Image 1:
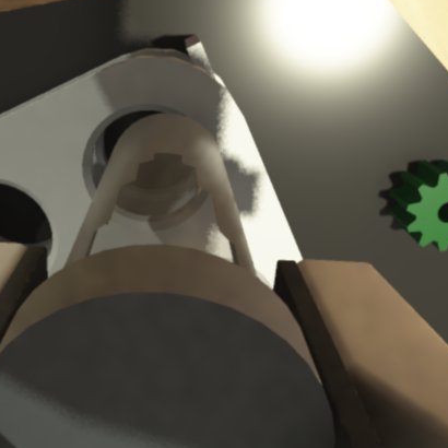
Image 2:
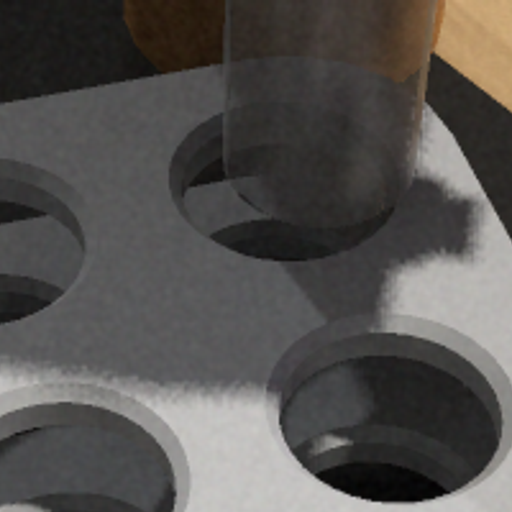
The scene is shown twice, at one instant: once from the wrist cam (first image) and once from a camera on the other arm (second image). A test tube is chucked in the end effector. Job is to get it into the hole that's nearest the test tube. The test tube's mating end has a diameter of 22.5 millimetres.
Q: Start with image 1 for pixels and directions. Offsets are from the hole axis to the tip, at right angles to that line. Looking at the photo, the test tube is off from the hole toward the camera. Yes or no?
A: Yes

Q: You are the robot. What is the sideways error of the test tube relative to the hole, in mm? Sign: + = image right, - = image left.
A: +3.7 mm
